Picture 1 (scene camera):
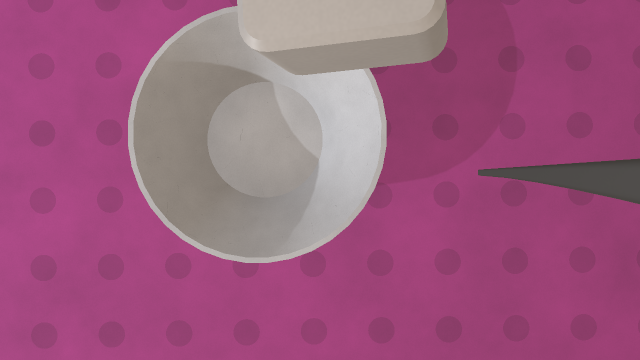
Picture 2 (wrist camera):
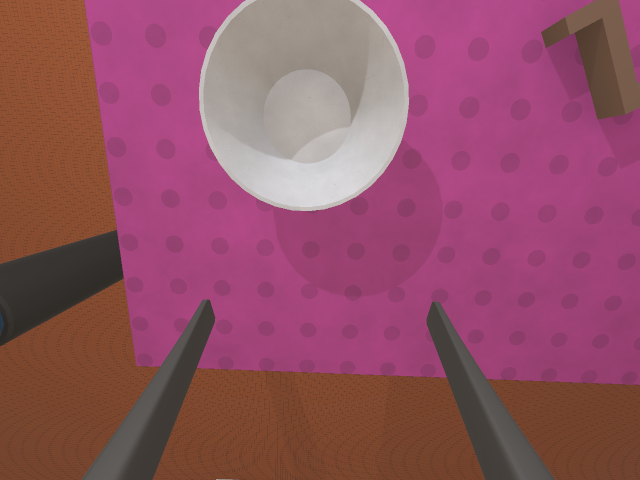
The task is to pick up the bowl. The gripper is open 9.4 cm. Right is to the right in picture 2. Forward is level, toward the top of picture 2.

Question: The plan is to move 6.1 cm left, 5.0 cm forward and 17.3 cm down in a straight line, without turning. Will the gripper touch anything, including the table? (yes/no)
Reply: yes
